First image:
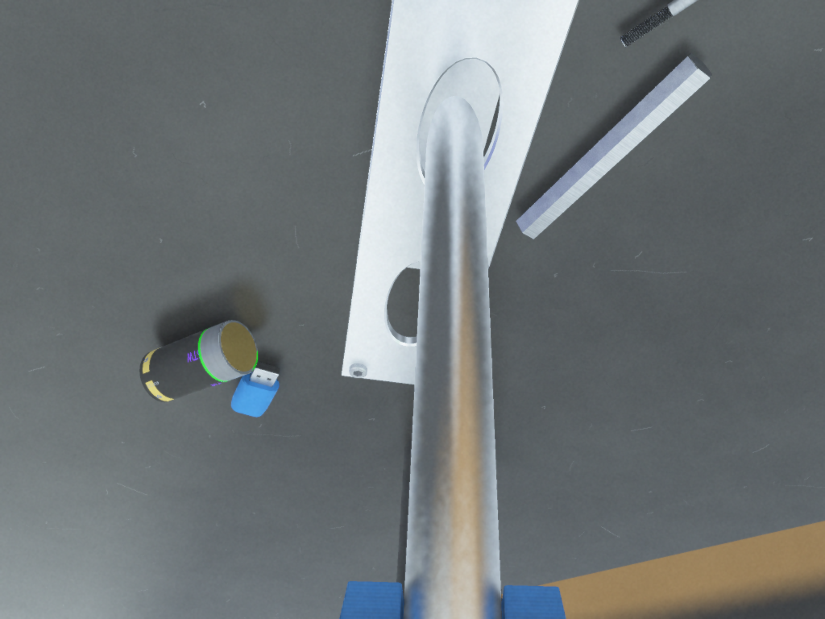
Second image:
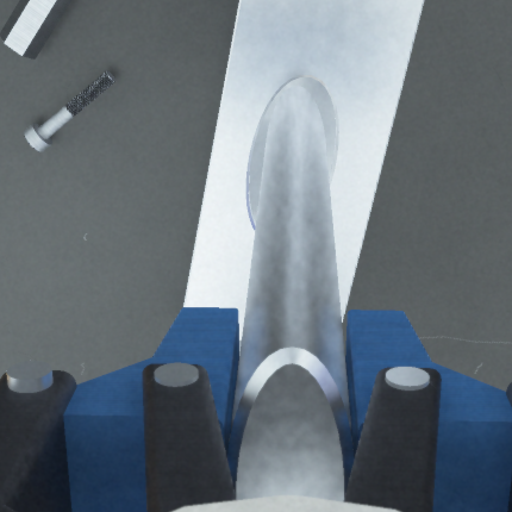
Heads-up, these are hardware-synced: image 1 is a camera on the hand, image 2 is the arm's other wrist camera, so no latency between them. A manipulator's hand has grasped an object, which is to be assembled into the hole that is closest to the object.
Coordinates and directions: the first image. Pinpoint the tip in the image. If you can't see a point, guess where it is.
[454, 156]

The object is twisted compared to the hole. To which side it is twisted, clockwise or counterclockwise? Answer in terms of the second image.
Counterclockwise

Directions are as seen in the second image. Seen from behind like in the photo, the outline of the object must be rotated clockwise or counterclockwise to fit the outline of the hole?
clockwise

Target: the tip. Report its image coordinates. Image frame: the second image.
[295, 163]

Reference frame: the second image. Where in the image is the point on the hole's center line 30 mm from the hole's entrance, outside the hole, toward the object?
[290, 202]

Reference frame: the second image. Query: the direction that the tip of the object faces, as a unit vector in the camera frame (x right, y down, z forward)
[0.00, -0.43, 0.90]

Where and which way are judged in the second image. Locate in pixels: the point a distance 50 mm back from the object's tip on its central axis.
[294, 237]

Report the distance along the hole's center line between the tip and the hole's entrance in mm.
6.7 mm

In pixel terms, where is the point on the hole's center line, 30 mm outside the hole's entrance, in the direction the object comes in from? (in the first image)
[458, 214]

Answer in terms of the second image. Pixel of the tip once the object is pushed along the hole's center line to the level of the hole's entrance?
[295, 155]

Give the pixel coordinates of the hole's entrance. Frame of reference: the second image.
[291, 163]

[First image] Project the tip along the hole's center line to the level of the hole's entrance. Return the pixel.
[454, 140]

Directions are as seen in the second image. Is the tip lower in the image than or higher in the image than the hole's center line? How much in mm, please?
Higher, 1.9 mm

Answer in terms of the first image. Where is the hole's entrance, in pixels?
[458, 133]

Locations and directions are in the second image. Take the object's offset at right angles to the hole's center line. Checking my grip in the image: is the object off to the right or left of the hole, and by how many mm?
Right, 0.9 mm

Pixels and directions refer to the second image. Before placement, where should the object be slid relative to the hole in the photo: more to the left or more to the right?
It should be slid more to the left.

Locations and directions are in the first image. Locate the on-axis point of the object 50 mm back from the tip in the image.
[453, 312]

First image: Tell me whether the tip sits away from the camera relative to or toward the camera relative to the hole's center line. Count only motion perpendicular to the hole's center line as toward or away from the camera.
Away

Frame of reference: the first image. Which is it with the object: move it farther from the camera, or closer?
Move it closer to the camera, 1.9 mm.
